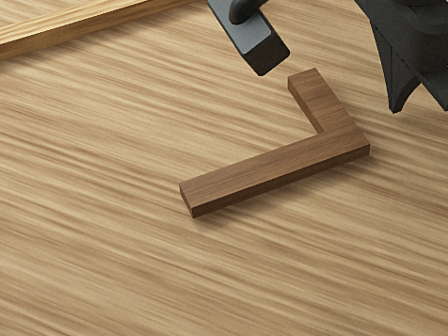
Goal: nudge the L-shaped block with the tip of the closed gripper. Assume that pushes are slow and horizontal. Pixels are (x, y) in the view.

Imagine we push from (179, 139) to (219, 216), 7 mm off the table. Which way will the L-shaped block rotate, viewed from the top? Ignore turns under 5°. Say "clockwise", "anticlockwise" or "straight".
anticlockwise

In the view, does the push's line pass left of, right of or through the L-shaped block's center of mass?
Left of it

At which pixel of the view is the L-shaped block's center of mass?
(290, 147)

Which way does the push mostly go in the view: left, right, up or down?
down
